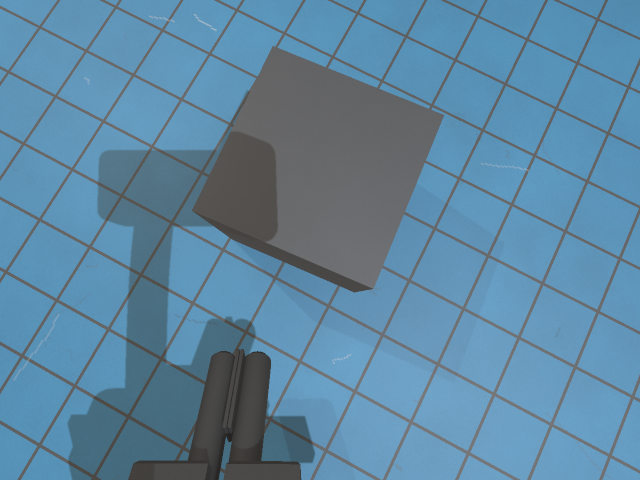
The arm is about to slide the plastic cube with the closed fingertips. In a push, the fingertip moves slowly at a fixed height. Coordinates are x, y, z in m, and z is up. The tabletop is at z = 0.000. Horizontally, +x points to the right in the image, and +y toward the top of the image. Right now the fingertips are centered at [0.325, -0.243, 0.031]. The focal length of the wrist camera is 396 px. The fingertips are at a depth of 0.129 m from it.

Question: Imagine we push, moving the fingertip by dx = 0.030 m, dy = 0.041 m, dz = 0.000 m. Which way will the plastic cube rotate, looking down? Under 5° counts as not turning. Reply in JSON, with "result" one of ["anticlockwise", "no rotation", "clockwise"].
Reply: {"result": "anticlockwise"}

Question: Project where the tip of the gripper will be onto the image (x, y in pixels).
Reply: [332, 235]

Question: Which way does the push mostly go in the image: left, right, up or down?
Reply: up

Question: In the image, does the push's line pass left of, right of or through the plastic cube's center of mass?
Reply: Right of it

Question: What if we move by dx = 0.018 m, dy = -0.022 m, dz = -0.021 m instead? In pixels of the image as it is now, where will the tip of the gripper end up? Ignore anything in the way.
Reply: [298, 410]

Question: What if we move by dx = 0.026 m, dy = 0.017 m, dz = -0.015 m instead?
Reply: [321, 305]

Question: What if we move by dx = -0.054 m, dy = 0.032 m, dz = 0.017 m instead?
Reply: [49, 255]

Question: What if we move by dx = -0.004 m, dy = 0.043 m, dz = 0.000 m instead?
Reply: [234, 226]

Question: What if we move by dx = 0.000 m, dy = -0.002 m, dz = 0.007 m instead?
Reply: [237, 368]

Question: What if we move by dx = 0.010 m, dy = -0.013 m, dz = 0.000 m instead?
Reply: [271, 398]
